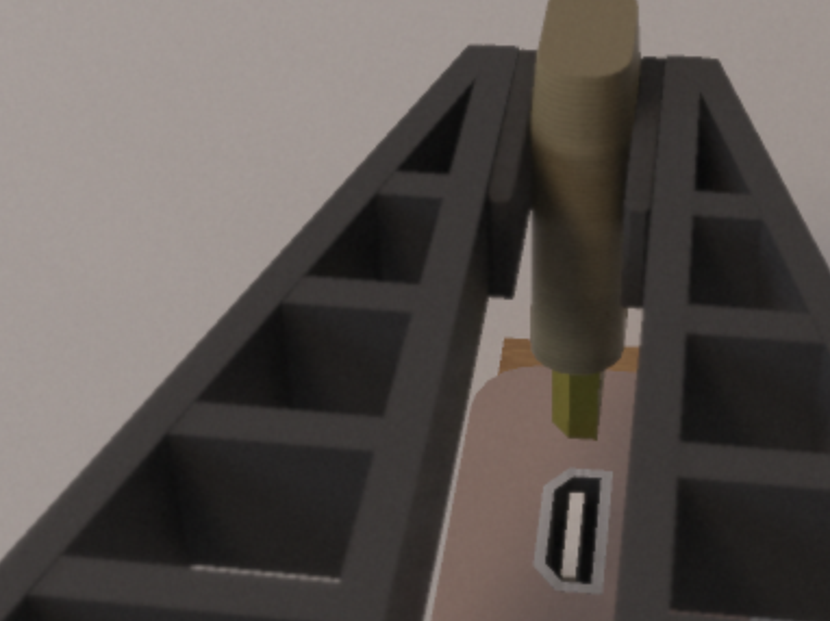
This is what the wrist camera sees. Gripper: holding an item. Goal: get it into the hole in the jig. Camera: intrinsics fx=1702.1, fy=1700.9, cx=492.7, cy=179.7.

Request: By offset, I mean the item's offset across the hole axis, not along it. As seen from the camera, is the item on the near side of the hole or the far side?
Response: far

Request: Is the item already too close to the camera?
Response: No

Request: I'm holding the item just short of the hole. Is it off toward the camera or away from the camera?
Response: It's off away from the camera.
